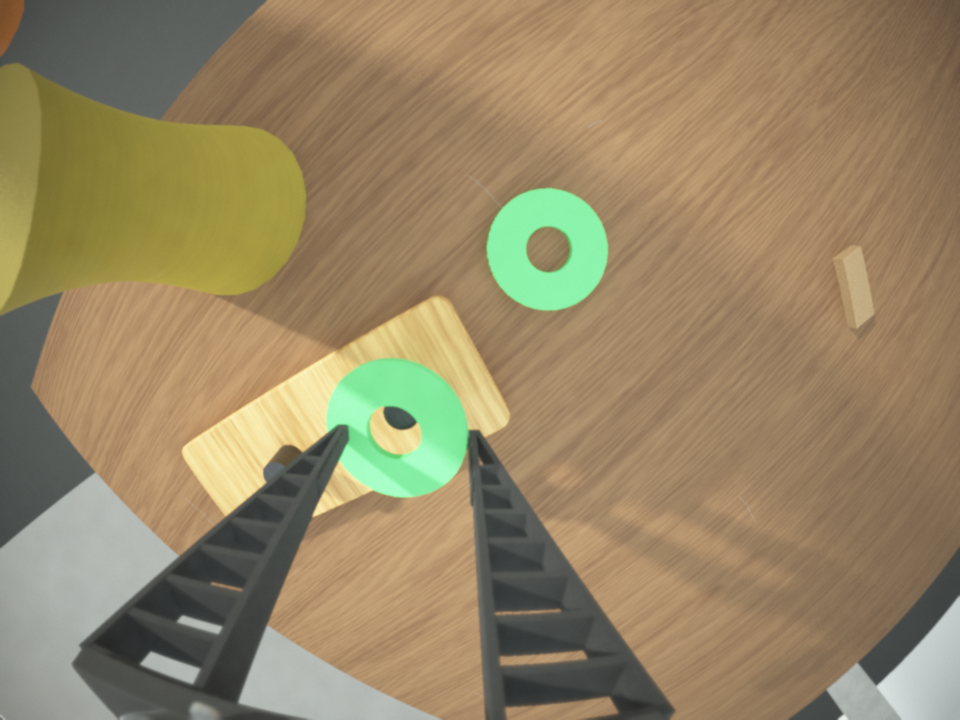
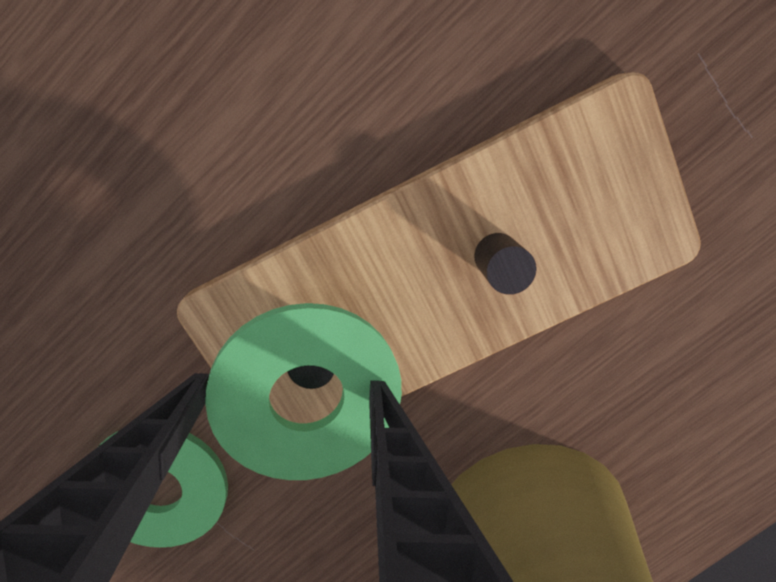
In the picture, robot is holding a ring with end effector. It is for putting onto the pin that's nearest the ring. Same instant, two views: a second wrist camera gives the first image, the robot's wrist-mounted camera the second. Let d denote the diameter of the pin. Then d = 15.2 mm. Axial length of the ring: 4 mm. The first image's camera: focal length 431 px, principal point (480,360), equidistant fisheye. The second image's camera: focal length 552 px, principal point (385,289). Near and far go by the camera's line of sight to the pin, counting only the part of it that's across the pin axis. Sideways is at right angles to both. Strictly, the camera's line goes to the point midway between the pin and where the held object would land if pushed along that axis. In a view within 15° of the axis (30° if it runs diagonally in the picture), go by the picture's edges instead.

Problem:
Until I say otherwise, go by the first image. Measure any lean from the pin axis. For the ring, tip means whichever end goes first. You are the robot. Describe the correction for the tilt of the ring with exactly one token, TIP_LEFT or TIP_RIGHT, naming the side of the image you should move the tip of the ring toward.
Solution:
TIP_LEFT
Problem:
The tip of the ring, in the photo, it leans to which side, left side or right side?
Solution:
right
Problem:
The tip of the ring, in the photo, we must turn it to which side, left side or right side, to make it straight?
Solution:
left
